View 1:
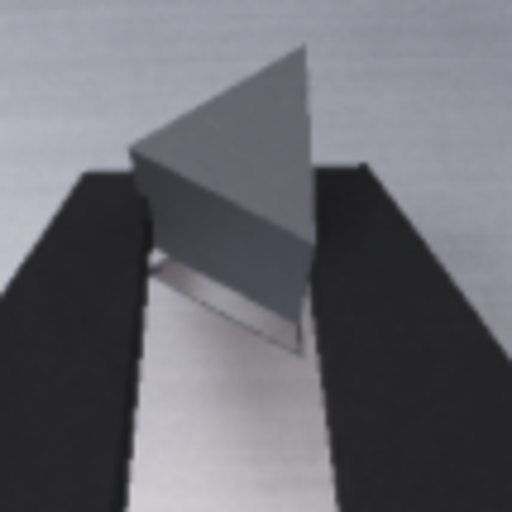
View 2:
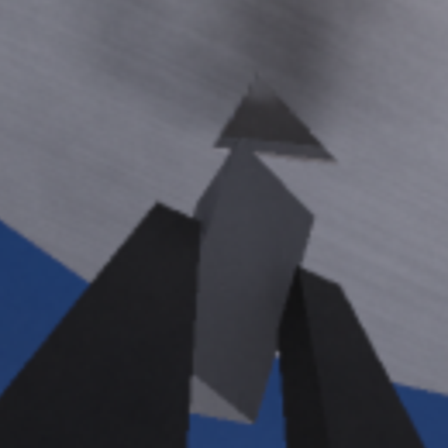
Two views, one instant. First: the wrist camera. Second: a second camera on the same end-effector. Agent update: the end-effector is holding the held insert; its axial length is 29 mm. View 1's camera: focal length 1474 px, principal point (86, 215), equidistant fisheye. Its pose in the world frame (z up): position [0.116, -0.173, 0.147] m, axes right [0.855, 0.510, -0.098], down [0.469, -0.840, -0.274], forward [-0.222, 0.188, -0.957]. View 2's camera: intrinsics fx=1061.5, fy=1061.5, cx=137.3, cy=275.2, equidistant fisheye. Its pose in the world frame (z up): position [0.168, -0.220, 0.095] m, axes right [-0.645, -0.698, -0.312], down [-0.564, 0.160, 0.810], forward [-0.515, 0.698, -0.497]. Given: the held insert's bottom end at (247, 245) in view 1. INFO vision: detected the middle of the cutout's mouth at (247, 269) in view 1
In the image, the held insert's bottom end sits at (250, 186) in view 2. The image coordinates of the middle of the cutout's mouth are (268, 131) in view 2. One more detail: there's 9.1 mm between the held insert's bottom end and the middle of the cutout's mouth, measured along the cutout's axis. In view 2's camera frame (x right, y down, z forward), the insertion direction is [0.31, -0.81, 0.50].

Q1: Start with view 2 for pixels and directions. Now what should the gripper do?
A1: It's lined up and straight, so slide it straight in.
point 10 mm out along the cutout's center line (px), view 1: (247, 242)
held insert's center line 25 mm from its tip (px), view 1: (249, 158)
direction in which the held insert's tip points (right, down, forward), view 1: [0.10, 0.27, 0.96]
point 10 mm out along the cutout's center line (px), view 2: (248, 192)
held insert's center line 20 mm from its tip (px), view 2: (204, 326)
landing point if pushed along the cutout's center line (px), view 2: (268, 131)
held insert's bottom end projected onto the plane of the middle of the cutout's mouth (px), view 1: (247, 269)
